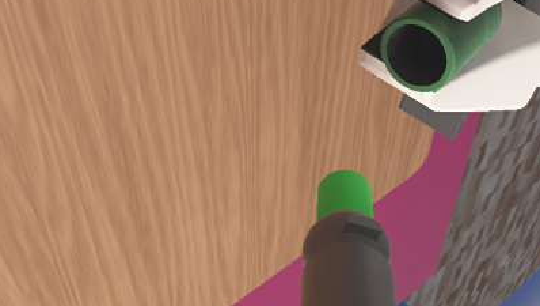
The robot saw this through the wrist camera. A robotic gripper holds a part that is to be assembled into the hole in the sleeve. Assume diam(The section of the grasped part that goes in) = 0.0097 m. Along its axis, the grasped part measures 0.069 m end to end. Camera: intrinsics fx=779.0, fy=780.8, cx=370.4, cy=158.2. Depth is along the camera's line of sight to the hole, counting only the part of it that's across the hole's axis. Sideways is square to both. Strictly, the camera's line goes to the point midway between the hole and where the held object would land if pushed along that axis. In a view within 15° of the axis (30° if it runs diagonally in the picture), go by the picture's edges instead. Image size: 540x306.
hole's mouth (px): (416, 56)
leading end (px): (344, 192)
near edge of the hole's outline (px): (435, 35)
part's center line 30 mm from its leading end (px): (348, 295)
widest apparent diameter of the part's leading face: 51 px
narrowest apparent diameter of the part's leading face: 44 px
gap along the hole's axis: 9 mm
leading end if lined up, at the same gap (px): (392, 77)
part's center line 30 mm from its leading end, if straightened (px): (246, 294)

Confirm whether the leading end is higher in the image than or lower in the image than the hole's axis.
lower

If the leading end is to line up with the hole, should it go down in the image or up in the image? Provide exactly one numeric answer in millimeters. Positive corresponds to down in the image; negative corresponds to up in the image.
-8

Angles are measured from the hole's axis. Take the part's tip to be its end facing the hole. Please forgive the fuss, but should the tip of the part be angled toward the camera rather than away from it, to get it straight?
Yes

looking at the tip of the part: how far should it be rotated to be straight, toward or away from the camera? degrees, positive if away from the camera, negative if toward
-25°

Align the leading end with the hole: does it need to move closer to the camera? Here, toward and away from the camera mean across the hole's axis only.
yes

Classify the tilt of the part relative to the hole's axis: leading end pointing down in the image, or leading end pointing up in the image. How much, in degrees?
up, 20°
